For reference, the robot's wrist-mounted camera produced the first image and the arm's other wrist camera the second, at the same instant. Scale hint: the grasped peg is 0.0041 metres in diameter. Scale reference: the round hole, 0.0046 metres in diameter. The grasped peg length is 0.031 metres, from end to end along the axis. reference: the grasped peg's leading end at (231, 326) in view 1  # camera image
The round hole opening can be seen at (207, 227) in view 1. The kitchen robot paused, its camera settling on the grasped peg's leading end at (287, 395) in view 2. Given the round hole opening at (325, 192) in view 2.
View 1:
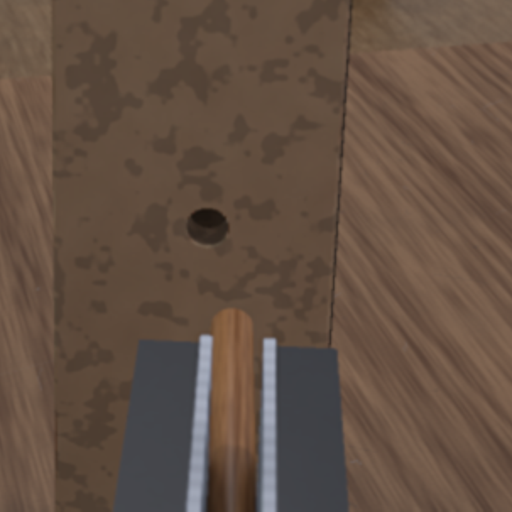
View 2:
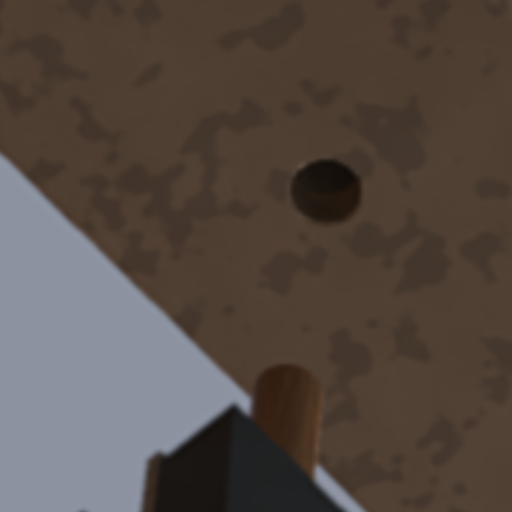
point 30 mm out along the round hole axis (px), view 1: (194, 379)
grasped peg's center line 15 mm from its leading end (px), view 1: (231, 420)
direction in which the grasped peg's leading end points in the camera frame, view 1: [0.03, -0.37, 0.93]
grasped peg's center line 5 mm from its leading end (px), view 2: (281, 440)
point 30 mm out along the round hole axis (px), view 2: (321, 437)
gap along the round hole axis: 21.3 mm
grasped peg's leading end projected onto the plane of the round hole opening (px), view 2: (294, 227)
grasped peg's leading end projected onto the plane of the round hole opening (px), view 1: (236, 224)

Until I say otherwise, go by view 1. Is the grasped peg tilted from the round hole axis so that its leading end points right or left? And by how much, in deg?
1° left

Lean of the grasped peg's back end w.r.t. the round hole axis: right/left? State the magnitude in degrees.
1° right

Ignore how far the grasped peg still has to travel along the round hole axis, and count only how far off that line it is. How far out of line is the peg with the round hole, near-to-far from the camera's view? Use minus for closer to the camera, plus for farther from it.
-0.6 mm

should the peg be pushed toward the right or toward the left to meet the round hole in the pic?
toward the left

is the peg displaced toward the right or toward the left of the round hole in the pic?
toward the right

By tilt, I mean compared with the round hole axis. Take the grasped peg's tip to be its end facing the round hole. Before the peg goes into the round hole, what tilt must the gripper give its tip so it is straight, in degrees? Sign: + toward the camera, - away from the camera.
-2°

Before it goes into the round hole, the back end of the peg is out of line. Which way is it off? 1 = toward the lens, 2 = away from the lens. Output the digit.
2

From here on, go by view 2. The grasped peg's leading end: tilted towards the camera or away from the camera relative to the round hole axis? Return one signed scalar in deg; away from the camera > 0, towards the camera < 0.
0
